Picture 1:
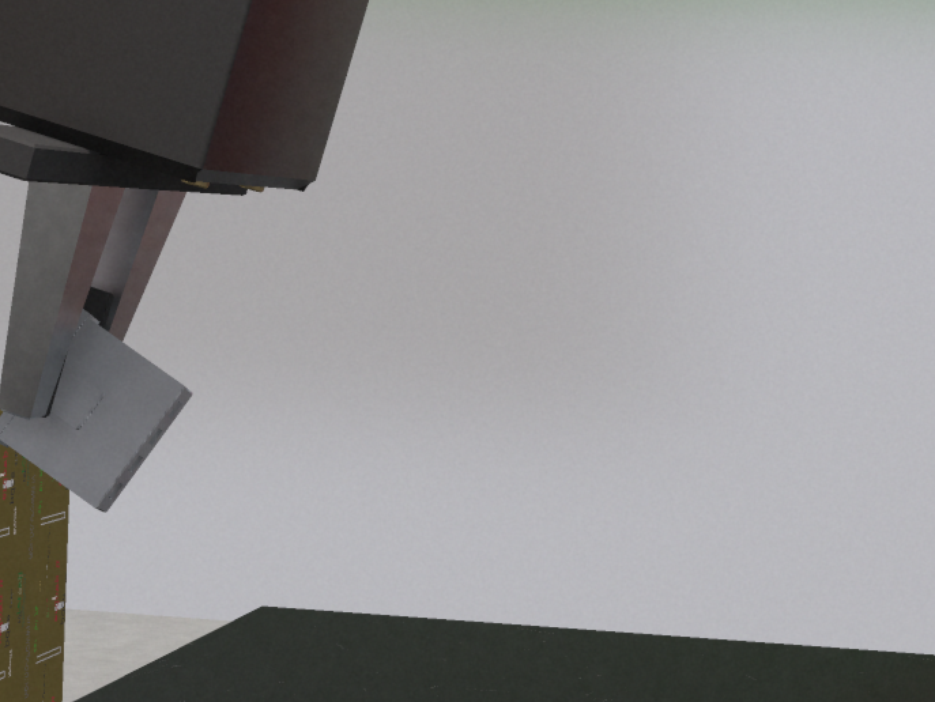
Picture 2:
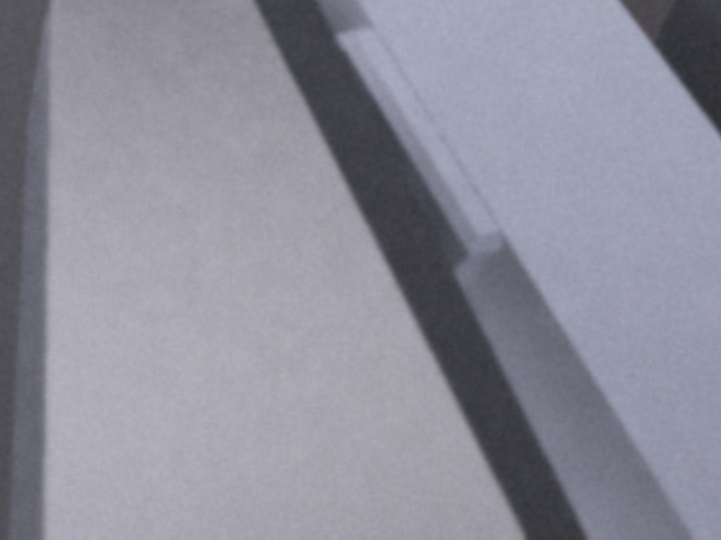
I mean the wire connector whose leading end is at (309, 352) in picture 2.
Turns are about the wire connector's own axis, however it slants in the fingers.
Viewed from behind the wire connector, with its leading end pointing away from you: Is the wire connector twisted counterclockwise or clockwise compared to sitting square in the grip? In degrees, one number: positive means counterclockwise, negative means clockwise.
15

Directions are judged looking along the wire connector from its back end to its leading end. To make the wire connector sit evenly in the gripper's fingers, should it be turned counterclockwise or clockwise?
clockwise

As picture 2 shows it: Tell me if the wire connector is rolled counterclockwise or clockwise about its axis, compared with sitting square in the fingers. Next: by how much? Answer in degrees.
counterclockwise, 15°
